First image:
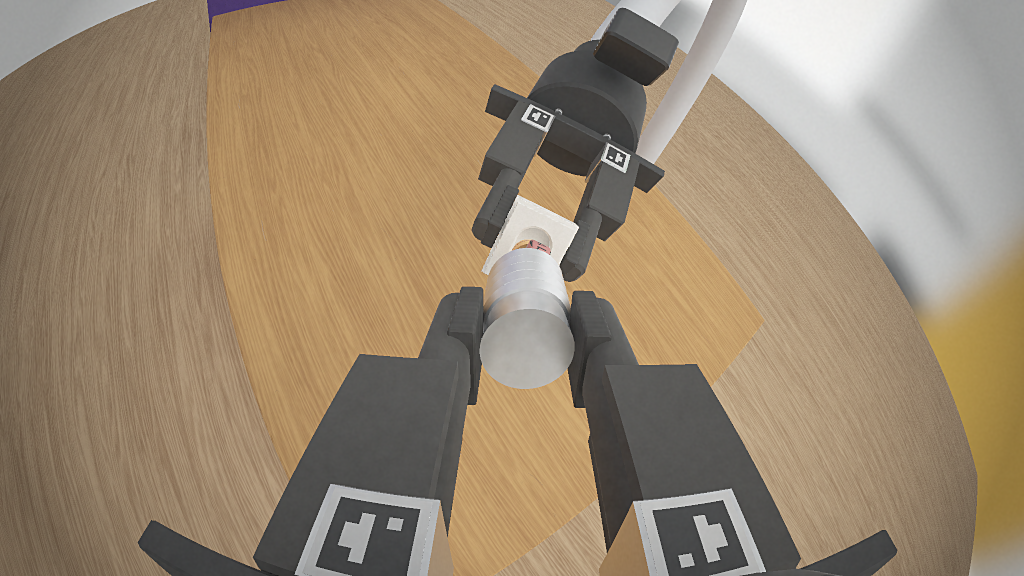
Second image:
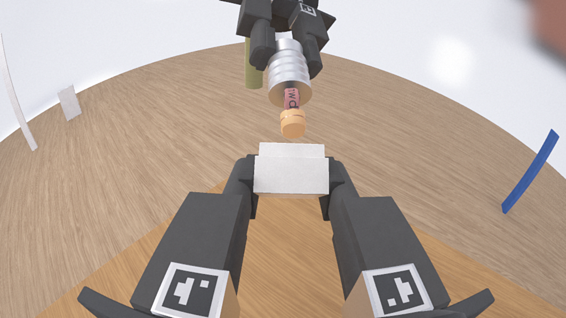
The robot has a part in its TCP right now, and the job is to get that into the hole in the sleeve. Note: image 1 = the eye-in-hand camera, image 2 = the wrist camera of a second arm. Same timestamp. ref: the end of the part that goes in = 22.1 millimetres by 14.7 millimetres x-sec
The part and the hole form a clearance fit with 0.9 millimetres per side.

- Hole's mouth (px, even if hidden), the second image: (290, 153)
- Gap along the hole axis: 14 mm
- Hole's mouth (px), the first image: (529, 252)
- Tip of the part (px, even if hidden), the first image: (523, 260)

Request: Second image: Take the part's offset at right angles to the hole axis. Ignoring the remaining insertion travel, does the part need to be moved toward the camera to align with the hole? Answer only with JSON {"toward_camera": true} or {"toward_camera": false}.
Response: {"toward_camera": true}

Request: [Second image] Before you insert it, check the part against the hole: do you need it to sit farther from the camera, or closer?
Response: Closer

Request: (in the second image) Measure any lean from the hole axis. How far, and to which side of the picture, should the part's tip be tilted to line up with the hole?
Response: 5° to the left
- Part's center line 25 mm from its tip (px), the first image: (524, 284)

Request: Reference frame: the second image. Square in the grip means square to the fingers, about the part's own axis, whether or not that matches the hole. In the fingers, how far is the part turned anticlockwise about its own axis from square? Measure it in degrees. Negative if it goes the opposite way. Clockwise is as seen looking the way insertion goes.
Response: -25
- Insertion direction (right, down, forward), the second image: [-0.03, 0.97, -0.23]

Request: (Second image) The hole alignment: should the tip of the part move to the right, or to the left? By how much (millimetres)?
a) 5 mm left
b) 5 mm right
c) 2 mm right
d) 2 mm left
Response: d

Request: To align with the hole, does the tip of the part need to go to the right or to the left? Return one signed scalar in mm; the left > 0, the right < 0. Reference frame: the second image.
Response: +2

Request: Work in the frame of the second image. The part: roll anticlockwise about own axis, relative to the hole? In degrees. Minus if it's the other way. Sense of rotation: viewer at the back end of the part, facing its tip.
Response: -2
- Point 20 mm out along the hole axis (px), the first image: (529, 261)
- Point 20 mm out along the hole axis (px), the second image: (290, 120)
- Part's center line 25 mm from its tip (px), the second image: (290, 97)

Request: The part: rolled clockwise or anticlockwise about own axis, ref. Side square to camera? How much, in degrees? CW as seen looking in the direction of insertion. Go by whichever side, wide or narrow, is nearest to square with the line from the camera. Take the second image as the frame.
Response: 4° anticlockwise
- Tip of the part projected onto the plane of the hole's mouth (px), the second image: (293, 154)
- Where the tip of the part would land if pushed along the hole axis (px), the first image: (524, 254)
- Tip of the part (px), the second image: (293, 131)

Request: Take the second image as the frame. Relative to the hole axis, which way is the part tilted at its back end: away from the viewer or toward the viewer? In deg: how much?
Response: 6° away

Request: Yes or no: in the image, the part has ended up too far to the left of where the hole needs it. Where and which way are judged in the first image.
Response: Yes

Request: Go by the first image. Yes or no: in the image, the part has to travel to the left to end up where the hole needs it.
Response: No
